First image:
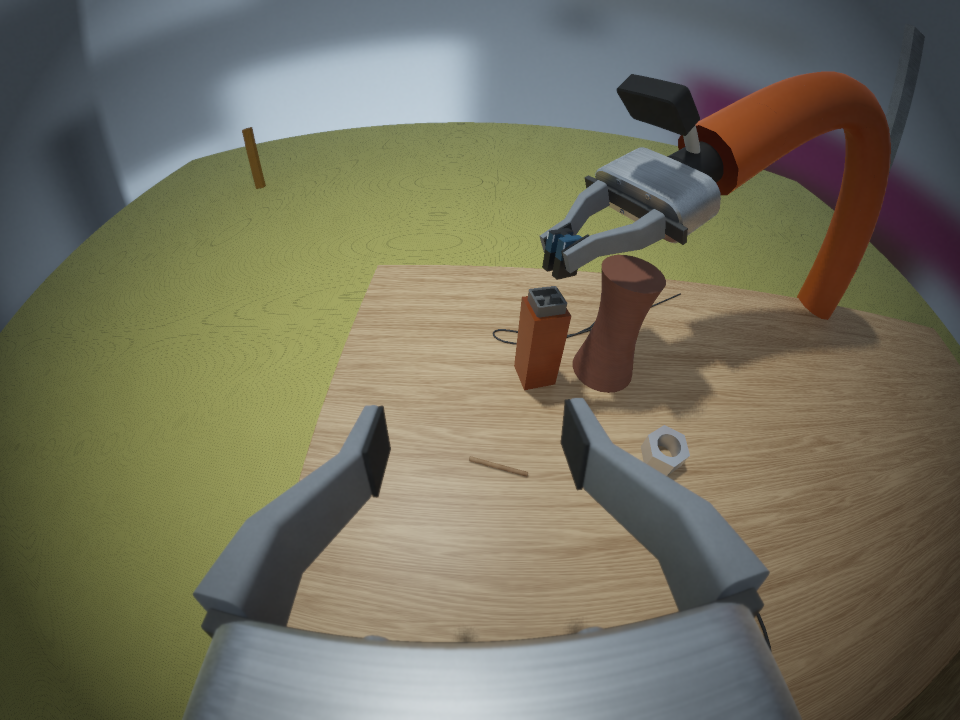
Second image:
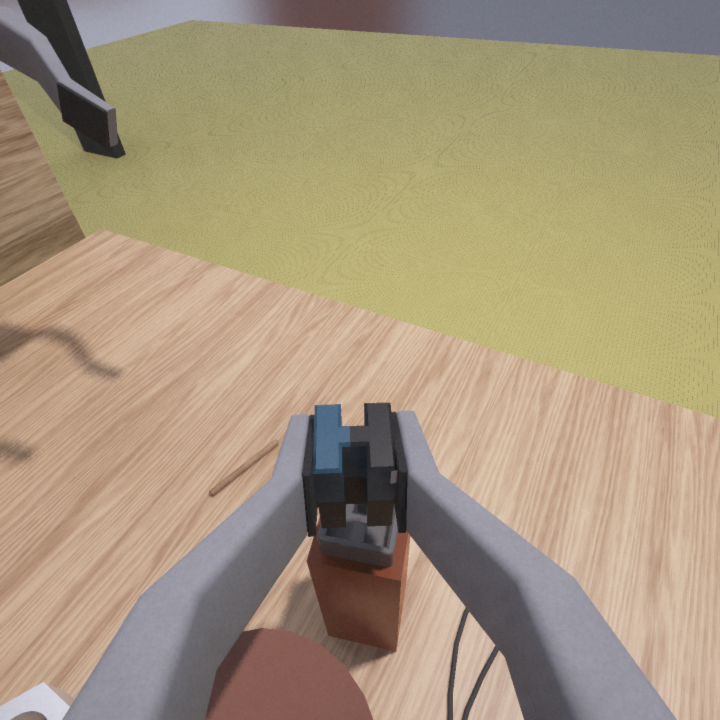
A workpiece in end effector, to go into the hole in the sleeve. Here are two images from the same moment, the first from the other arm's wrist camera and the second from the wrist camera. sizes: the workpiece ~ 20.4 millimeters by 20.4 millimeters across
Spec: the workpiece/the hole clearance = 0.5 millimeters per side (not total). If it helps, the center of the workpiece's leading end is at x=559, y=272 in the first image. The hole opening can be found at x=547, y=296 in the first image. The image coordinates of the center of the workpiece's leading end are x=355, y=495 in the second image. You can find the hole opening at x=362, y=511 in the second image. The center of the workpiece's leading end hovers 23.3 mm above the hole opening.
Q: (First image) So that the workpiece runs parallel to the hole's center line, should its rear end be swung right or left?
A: left
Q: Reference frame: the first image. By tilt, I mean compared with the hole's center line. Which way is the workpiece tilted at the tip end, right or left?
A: Left
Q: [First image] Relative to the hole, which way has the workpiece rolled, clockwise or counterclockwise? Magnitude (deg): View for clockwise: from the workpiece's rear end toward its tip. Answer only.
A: 14° counterclockwise
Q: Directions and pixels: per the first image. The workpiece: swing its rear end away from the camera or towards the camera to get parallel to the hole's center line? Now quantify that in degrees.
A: 3° towards
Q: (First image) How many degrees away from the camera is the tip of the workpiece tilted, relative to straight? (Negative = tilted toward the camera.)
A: -3°
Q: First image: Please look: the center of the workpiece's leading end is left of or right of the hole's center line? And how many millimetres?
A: 6.0 mm right
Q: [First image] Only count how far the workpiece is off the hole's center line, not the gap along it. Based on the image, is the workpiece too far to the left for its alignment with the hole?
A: No
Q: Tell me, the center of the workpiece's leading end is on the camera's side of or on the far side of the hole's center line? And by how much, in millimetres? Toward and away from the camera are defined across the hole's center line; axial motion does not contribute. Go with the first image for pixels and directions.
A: 3.5 mm to the far side
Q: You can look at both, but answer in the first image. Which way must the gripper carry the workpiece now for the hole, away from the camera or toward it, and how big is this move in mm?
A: Toward the camera, 3.5 mm.
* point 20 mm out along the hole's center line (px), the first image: x=550, y=276
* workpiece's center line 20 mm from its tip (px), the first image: x=563, y=250
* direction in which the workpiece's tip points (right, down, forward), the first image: [-0.05, 0.72, 0.69]
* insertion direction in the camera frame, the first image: [-0.01, 0.68, 0.73]
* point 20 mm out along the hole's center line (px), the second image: x=359, y=481
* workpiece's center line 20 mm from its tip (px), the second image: x=354, y=463
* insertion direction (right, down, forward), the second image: [0.04, 0.71, 0.71]
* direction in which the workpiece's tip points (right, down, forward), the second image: [0.01, 0.67, 0.75]
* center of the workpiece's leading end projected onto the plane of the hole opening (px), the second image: x=358, y=529
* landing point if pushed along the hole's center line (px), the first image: x=555, y=294
